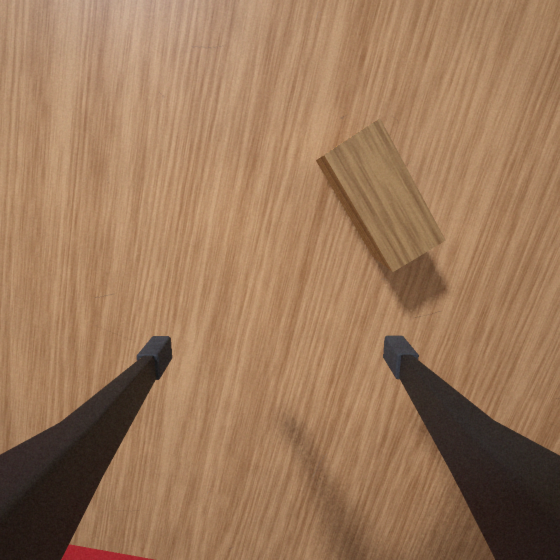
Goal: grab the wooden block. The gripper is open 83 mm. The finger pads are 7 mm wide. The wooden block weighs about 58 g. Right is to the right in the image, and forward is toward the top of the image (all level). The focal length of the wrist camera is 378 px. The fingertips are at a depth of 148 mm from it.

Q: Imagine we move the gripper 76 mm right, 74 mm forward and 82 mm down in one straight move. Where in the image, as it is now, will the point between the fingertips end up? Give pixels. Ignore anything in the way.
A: (414, 162)

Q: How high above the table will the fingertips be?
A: 20 mm

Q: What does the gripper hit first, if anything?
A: The wooden block
